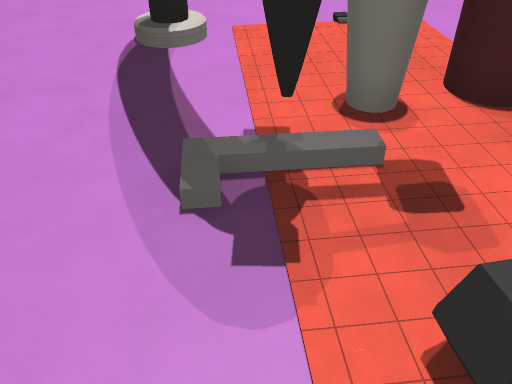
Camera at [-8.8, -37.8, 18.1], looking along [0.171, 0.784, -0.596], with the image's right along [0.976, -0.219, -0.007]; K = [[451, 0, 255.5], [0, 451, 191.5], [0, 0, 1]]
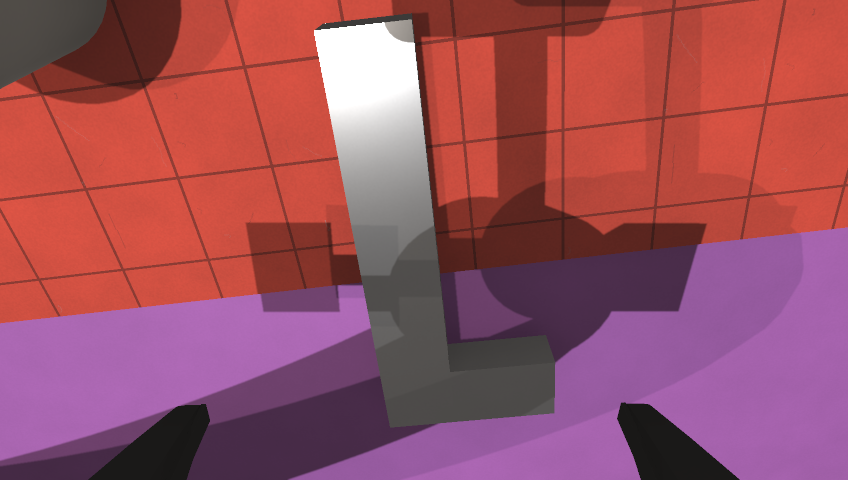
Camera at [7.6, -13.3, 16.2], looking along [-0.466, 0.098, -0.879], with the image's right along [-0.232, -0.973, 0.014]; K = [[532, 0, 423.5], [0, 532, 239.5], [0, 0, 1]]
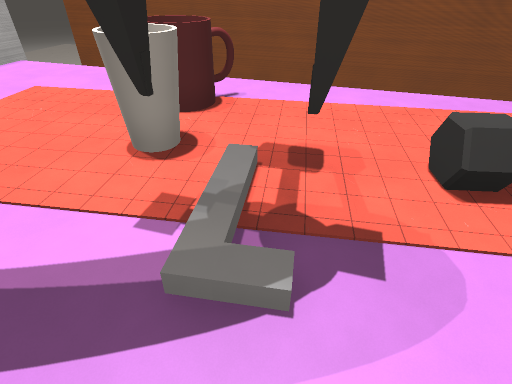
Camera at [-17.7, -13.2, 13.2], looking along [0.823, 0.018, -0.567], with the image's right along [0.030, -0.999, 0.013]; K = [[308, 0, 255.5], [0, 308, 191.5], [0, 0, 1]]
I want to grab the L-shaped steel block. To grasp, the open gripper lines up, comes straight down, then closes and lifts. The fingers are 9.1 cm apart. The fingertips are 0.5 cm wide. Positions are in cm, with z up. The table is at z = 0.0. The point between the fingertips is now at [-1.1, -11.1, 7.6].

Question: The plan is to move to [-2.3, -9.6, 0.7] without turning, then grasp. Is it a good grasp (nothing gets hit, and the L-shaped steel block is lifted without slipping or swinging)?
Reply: Yes.

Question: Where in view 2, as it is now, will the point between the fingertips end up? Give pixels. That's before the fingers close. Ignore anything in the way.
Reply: [381, 293]

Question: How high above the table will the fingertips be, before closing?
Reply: 0.7 cm
